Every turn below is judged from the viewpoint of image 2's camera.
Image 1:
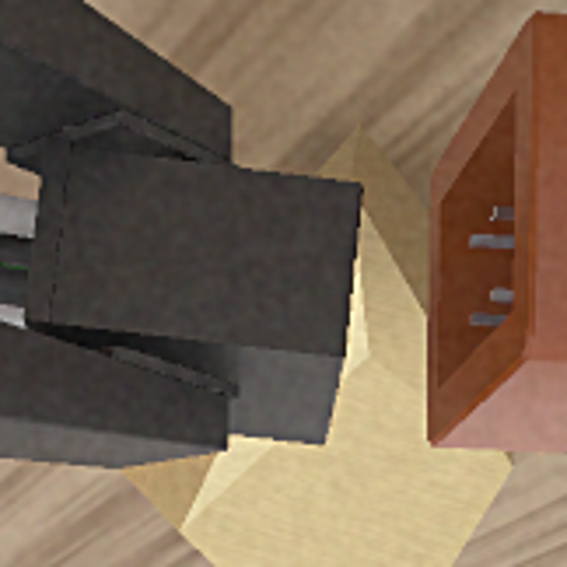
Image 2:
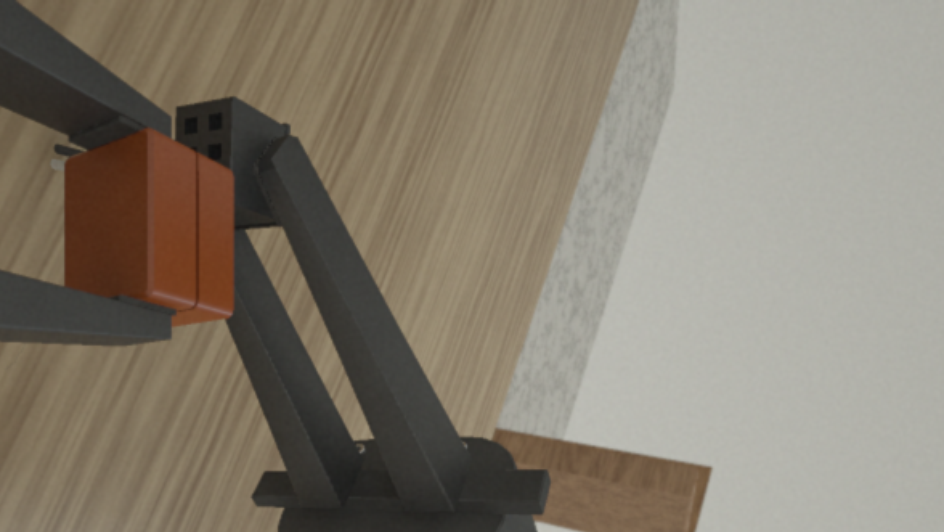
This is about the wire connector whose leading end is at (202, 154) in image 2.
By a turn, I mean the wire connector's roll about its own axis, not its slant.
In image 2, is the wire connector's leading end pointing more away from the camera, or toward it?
toward

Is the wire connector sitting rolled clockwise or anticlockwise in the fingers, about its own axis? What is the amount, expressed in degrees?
clockwise, 6°
